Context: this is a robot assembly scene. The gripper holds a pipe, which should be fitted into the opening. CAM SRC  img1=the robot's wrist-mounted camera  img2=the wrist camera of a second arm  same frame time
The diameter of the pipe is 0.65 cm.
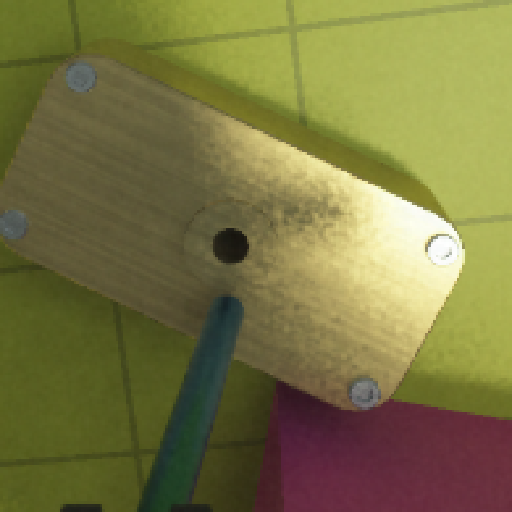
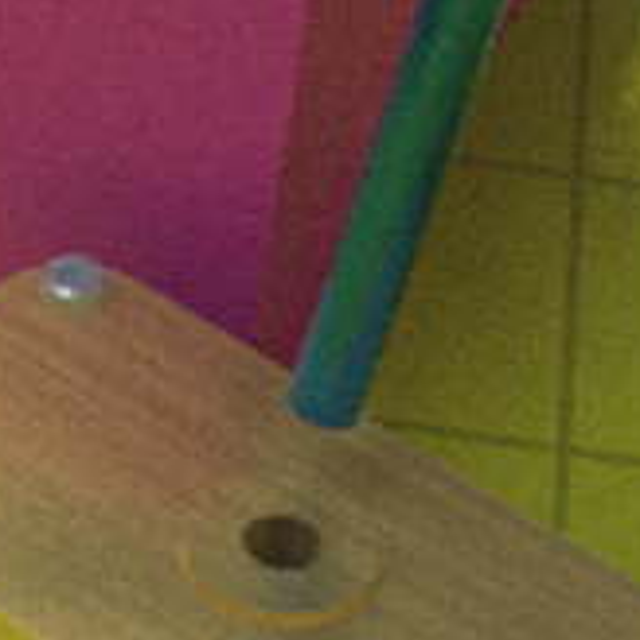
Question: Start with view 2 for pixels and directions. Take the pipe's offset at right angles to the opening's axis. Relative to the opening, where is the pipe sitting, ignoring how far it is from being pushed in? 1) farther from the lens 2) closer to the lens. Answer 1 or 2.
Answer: 1
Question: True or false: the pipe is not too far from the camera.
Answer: False
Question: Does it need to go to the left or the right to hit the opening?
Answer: left
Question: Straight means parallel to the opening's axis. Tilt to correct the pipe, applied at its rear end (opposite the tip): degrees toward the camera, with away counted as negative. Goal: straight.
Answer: 5°
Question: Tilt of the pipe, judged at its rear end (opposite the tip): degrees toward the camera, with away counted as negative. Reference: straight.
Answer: -5°
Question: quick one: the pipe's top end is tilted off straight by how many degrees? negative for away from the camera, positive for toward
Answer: -5°
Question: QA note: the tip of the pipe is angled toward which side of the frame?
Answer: Left
